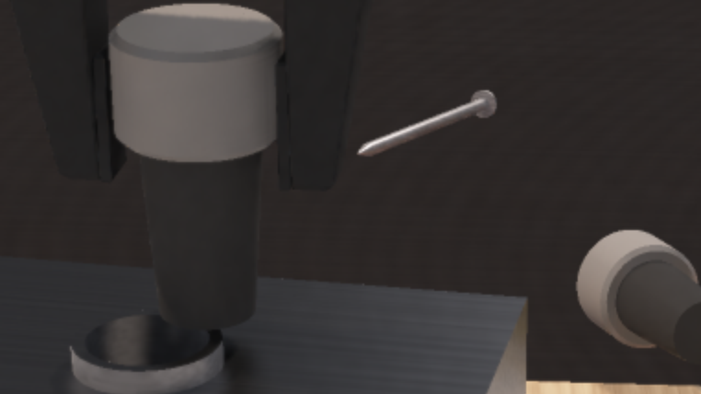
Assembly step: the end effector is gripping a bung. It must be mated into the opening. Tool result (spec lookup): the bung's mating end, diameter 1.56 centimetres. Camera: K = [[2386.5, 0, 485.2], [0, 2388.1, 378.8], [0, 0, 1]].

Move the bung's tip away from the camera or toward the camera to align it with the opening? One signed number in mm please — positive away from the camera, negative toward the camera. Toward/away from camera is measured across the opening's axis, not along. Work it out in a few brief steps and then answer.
Tip at [207, 309], opening at [147, 339]
Gap along the axis ≈ 0.3 mm
Pushed straight in, it lands at [207, 311]
Its miss has a component of 24.9 px away from the camera
Scale that way ≈ 3.08 px/mm
Offset = 24.9 / 3.08 = 8.1 mm
=> -8.1
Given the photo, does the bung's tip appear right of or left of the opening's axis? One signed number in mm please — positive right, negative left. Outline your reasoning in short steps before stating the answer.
Tip at [207, 309], opening at [147, 339]
Gap along the axis ≈ 0.3 mm
Pushed straight in, it lands at [207, 311]
Its miss has a component of 62.3 px right
Scale that way ≈ 7.65 px/mm
Offset = 62.3 / 7.65 = 8.1 mm
=> 8.1
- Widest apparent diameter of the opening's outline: 125 px
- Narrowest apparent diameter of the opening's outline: 51 px
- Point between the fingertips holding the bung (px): [201, 176]
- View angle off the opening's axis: 66 degrees
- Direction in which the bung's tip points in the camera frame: [-0.01, 0.90, 0.44]
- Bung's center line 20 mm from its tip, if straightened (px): [201, 168]
